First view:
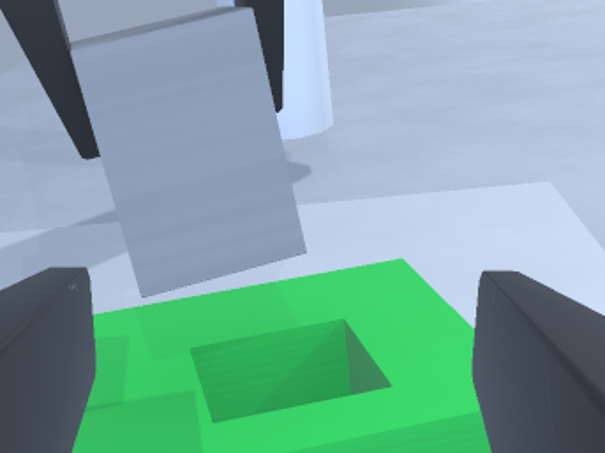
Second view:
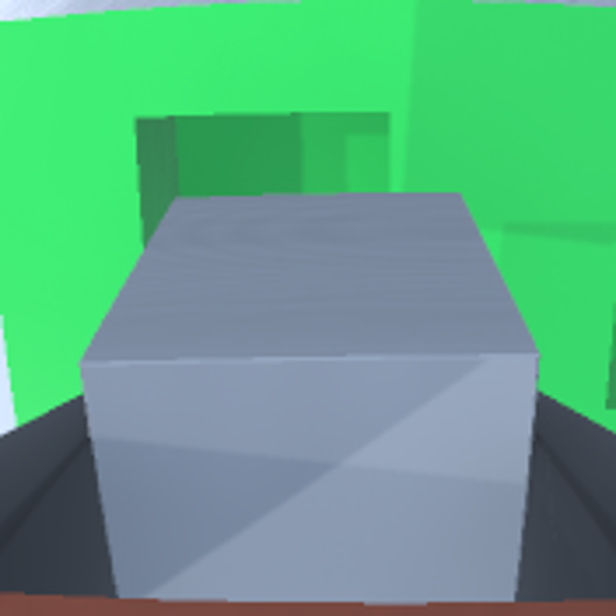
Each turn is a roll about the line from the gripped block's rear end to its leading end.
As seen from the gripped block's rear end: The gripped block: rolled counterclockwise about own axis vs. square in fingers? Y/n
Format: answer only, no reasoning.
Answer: yes
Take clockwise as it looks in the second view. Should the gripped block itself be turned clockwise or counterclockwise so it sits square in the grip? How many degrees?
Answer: 1.7 degrees clockwise
